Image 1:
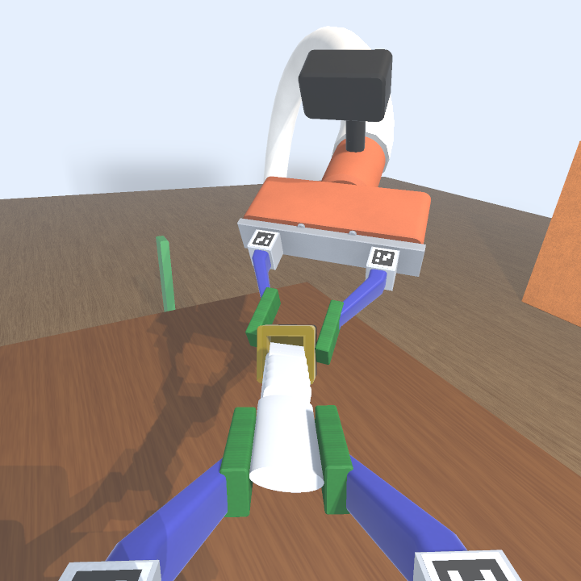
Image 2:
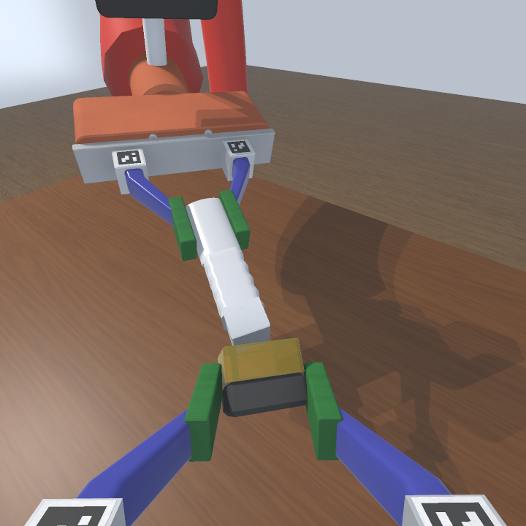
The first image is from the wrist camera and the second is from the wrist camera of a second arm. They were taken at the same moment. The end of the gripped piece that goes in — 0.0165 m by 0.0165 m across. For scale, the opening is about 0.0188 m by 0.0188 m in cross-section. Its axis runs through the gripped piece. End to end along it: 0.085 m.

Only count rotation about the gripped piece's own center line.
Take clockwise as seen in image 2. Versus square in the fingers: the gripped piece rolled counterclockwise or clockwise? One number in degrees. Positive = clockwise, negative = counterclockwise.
-9

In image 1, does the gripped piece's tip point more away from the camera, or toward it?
away

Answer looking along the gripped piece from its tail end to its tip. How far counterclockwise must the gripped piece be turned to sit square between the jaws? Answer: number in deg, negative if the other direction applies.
9

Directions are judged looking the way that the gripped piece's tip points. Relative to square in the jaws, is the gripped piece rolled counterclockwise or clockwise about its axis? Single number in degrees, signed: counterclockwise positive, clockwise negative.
-9

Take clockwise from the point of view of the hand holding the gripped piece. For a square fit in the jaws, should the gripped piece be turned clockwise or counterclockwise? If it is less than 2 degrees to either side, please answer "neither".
counterclockwise

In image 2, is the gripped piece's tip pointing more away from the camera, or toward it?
toward
